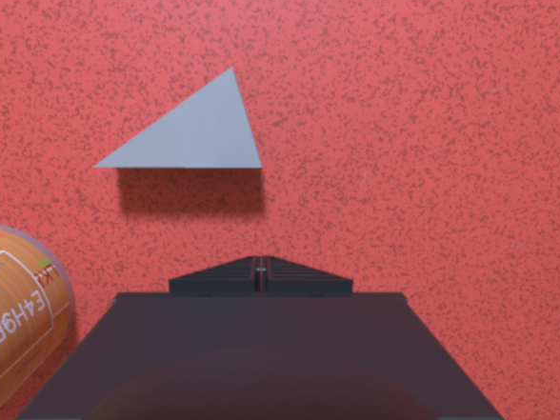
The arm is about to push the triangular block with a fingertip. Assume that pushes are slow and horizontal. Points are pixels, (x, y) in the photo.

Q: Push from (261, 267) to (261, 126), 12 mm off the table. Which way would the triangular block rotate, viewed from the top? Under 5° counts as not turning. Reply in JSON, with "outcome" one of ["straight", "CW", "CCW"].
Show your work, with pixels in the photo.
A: In the photo, it goes mostly up.
The center of mass is at (199, 134).
The push's line passes right of the center of mass.
Pushing up, right of the center of mass, turns it counterclockwise.
Answer: {"outcome": "CCW"}
